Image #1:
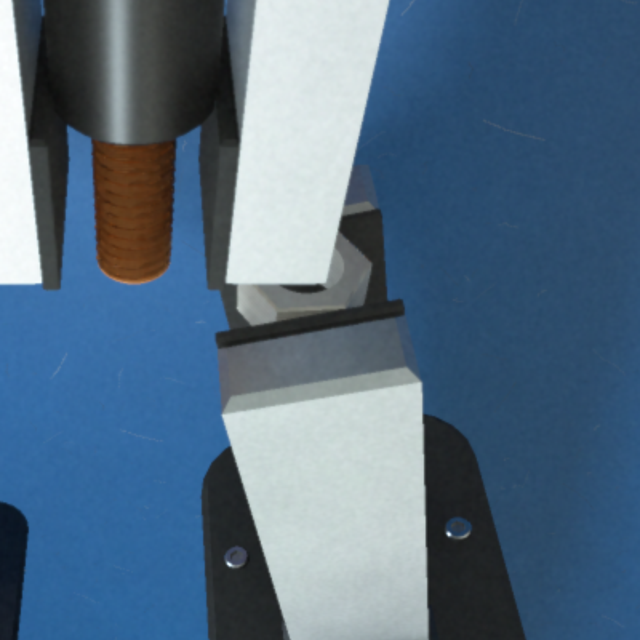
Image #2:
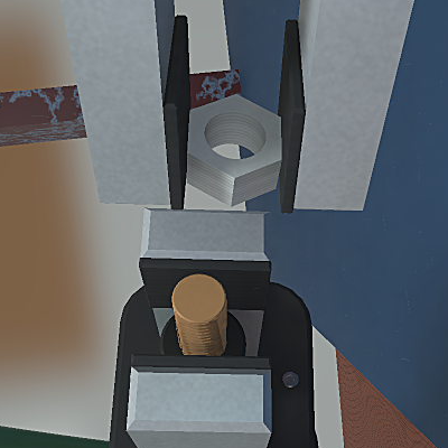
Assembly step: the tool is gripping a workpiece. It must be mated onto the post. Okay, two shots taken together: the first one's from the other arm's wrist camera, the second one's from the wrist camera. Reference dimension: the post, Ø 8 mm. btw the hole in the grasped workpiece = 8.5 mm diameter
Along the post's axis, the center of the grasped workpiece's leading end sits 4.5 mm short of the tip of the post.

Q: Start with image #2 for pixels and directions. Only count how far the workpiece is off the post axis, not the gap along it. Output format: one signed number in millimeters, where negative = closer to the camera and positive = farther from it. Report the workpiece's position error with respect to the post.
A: 18.8
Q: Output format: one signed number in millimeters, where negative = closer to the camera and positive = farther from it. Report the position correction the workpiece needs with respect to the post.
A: -18.8
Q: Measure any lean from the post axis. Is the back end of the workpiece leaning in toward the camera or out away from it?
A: away
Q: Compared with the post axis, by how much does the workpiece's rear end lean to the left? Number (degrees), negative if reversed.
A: -4
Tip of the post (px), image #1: x=133, y=259
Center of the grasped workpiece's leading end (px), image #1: x=305, y=265
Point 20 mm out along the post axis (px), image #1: x=133, y=384
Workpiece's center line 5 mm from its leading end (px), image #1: x=301, y=295
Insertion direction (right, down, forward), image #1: [0.00, -0.60, -0.80]
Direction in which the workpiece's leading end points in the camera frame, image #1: [-0.07, -0.54, -0.84]
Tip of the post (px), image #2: x=199, y=297
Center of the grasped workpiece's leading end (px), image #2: x=231, y=166
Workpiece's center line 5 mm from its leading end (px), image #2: x=234, y=143
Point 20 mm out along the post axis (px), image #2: x=192, y=226
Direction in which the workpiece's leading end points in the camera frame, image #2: [-0.10, 0.43, 0.90]
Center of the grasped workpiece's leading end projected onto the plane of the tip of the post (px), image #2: x=231, y=183
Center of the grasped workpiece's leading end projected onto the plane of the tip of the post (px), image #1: x=311, y=233
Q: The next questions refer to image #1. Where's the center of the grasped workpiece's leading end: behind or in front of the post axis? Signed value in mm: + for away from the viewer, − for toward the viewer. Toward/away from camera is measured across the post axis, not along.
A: 6.5
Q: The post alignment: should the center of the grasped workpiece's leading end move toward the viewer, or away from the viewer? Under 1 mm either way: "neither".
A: Toward
